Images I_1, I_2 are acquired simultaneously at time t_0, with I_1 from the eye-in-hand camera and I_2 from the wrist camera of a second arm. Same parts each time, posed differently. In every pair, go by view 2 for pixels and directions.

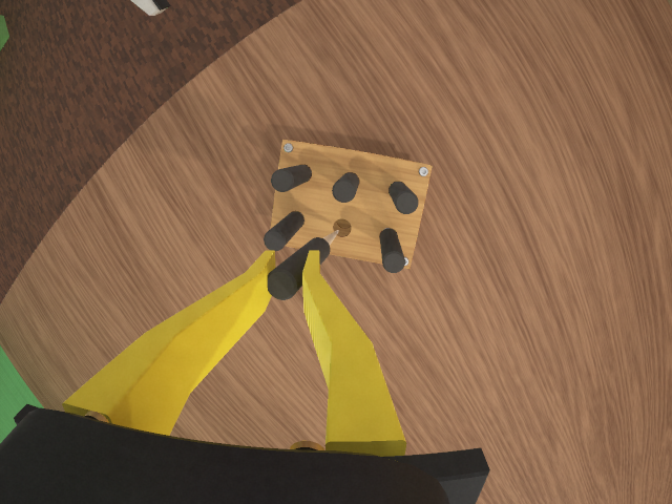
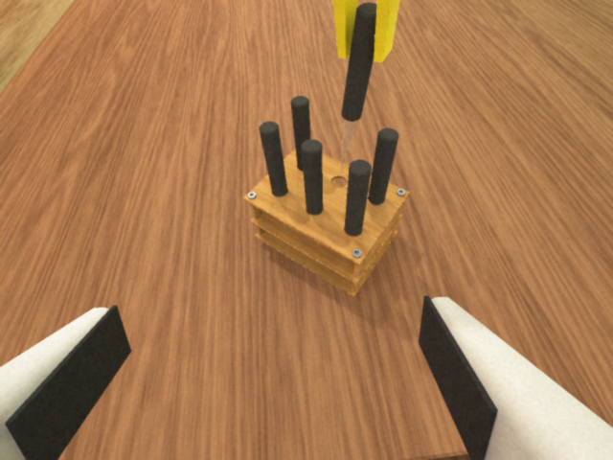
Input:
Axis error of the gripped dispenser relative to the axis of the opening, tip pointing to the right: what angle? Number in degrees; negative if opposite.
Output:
-5.0

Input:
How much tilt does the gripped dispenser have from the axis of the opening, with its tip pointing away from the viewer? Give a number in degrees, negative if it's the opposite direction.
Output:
4.1
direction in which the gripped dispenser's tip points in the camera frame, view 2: [-0.03, 0.51, 0.86]
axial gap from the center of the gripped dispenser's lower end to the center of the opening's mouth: 12.8 mm

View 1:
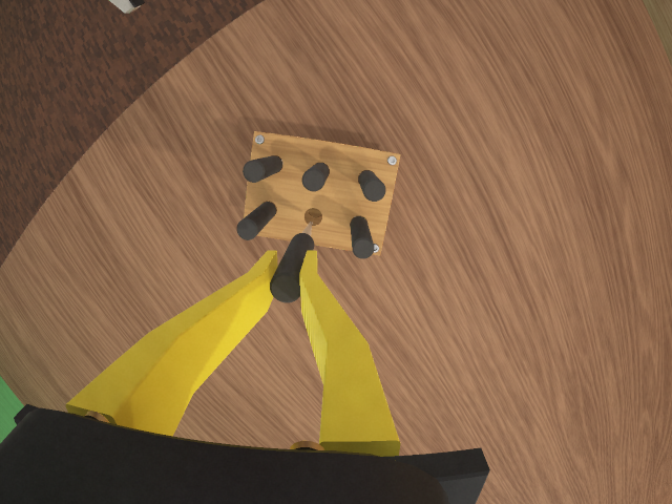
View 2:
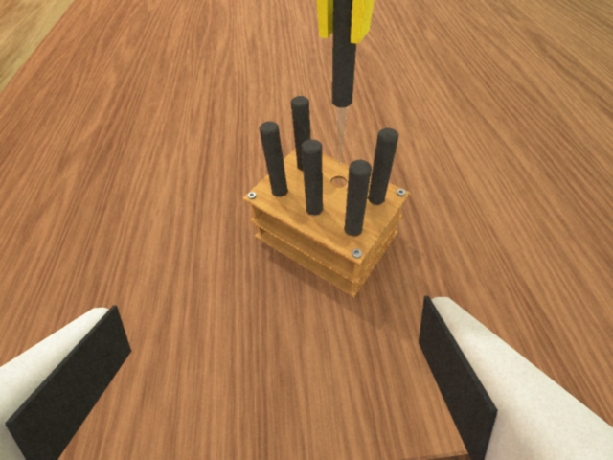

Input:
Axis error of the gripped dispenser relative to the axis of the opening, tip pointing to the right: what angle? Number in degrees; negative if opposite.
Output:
0.0

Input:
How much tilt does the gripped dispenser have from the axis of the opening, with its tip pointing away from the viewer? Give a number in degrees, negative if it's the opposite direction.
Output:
0.0
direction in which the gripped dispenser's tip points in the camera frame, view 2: [0.05, 0.58, 0.81]
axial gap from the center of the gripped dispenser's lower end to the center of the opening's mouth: 18.1 mm

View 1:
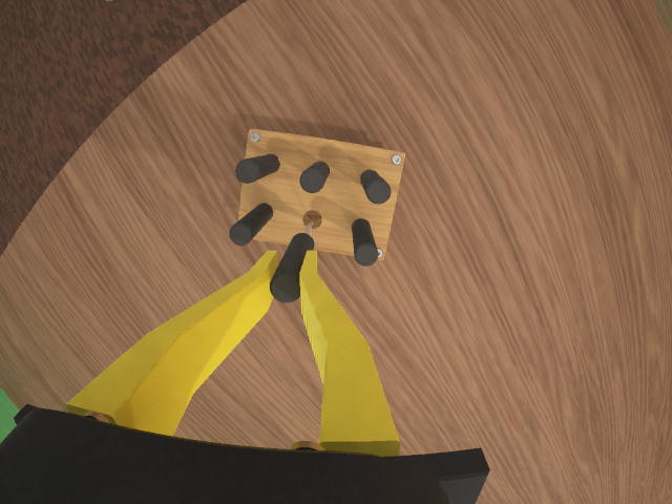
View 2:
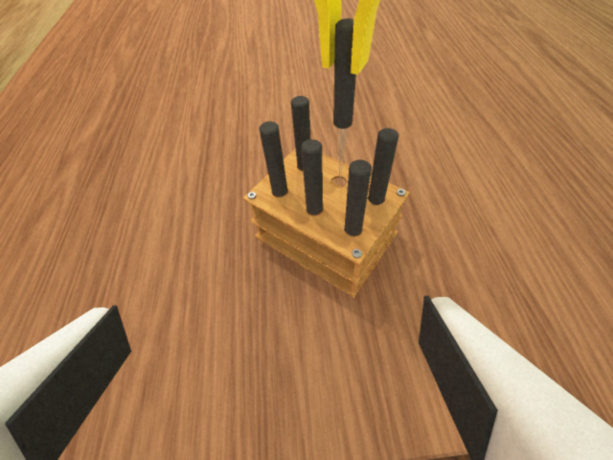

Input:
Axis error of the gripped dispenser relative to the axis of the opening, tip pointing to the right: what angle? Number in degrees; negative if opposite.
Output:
0.0

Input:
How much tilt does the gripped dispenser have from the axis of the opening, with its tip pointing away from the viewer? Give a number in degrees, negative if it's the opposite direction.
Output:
0.0
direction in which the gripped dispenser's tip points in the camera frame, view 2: [0.05, 0.58, 0.81]
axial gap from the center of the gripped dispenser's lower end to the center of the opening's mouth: 1.7 mm

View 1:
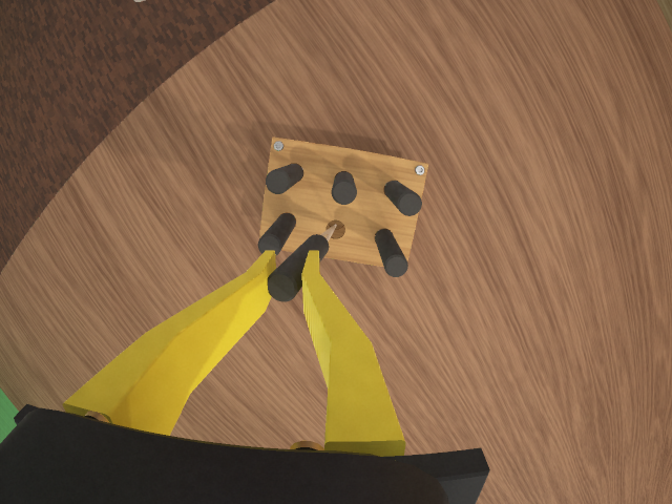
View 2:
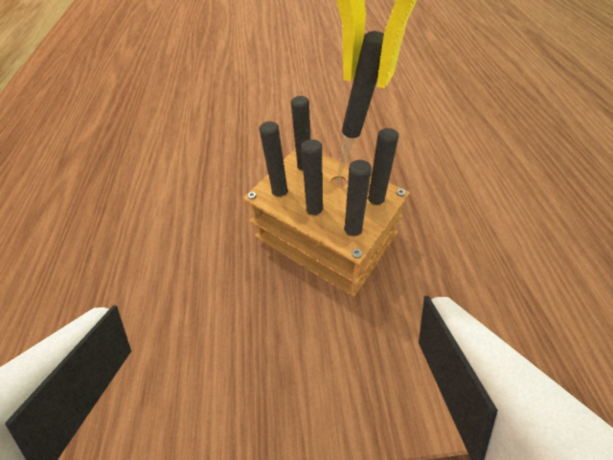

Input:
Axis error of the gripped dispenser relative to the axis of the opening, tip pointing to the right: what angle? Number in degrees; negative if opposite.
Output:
-8.7

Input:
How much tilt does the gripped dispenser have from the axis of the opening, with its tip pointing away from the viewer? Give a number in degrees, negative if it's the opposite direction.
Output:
3.8
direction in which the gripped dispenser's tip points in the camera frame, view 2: [-0.09, 0.51, 0.85]
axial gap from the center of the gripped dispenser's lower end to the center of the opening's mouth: 1.5 mm

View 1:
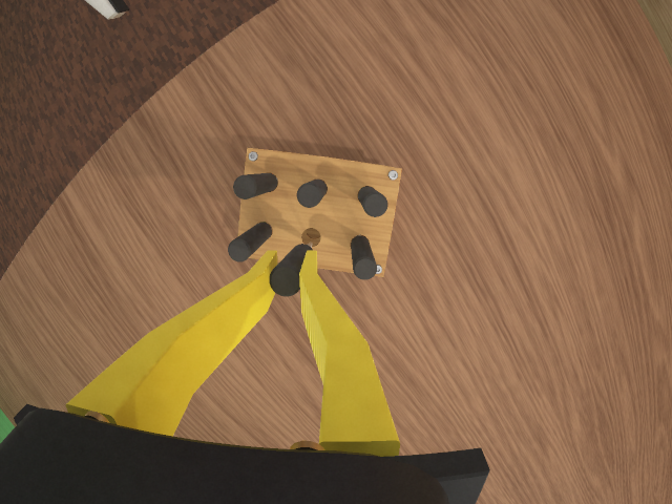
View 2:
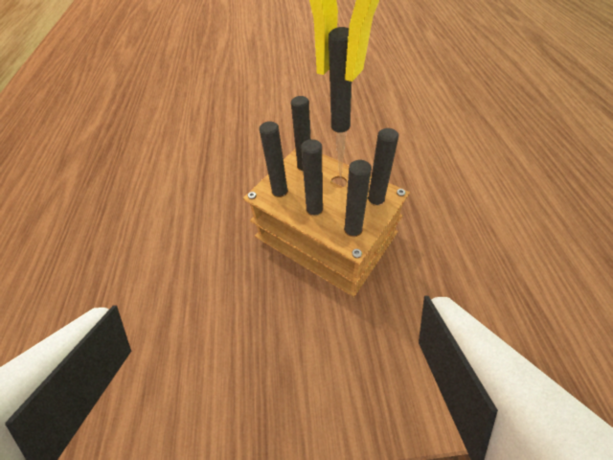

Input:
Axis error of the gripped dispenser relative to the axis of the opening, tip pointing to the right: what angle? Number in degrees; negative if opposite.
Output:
1.8

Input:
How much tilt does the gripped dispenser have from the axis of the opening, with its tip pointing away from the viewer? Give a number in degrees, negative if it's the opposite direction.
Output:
4.3
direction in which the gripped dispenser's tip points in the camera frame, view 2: [0.09, 0.52, 0.85]
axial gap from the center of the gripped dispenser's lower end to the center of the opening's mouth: 0.2 mm
